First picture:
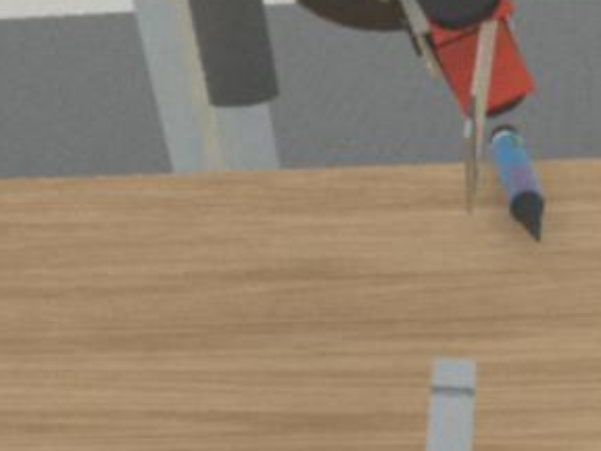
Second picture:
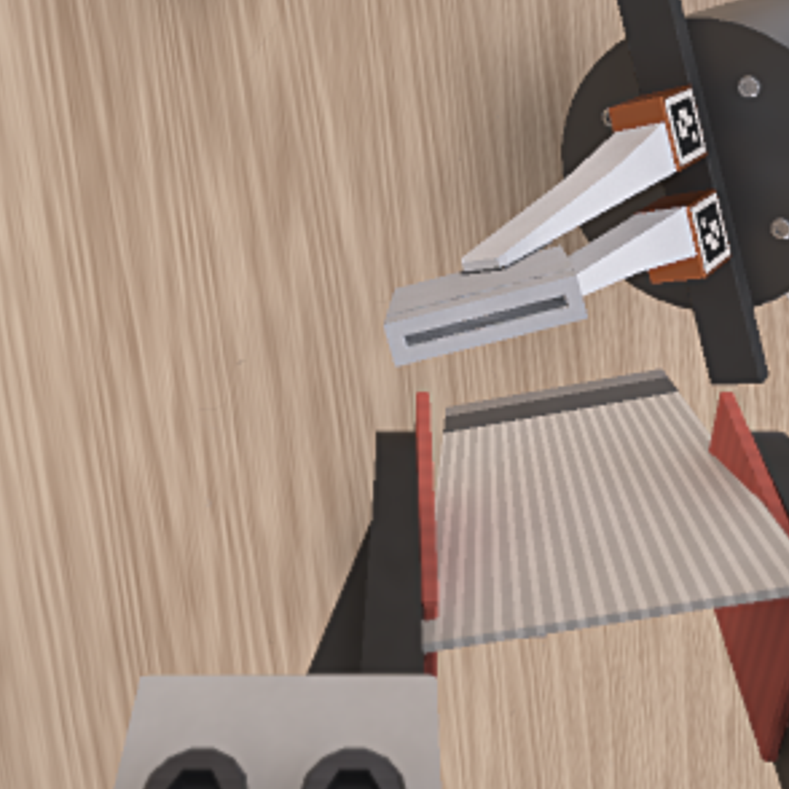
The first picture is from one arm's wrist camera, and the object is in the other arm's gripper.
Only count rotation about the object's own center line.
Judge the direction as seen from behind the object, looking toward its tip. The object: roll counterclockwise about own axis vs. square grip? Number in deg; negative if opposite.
+12
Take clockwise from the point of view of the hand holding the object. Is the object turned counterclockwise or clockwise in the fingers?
counterclockwise
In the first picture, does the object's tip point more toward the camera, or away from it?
toward
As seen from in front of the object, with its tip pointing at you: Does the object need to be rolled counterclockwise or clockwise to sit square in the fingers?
counterclockwise
